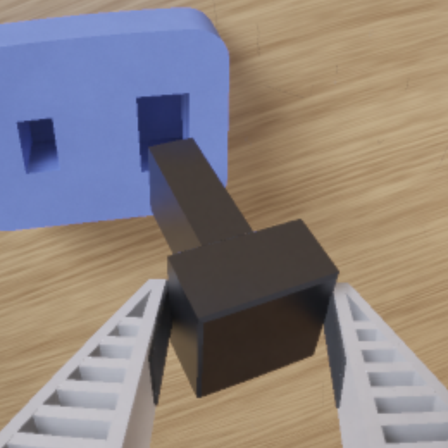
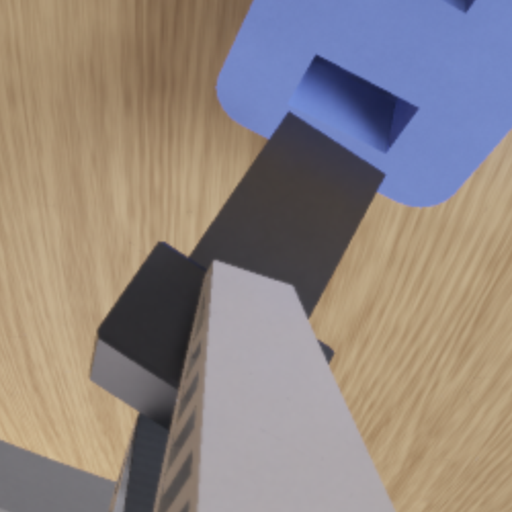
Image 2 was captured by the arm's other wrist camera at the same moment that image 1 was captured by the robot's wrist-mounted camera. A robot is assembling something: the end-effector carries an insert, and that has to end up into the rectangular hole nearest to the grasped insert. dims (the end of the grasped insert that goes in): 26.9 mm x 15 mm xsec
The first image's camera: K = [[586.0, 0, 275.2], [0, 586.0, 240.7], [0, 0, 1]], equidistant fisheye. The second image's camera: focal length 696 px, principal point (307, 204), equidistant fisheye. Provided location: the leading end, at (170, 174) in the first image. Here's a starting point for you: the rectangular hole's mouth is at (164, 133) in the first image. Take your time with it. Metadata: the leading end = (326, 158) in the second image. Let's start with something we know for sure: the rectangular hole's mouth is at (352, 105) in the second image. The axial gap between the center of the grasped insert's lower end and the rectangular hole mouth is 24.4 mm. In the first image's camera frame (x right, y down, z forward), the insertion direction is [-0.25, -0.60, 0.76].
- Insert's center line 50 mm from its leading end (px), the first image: (232, 284)
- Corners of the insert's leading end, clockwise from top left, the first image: (148, 147), (192, 137), (191, 199), (150, 209)
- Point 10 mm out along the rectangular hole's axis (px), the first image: (166, 146)
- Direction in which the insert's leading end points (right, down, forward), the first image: [-0.46, -0.68, 0.58]
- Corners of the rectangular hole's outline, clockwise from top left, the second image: (315, 53), (419, 108), (385, 153), (287, 104)
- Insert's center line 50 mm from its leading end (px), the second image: (223, 327)
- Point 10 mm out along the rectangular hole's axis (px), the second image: (346, 128)
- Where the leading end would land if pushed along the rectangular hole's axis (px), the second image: (343, 100)
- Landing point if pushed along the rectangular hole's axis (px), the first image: (163, 140)
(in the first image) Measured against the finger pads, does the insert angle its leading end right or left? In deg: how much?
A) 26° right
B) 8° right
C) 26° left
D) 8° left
C
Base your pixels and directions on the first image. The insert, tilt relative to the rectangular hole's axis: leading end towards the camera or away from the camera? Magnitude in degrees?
Towards, 11°
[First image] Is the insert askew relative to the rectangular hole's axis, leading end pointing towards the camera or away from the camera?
Towards
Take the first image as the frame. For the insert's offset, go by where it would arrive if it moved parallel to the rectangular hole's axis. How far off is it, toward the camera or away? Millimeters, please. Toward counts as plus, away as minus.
-2.7 mm
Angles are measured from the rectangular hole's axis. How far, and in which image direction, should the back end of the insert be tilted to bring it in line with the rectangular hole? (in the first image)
12° to the left
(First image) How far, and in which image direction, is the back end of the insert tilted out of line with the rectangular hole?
12° to the right
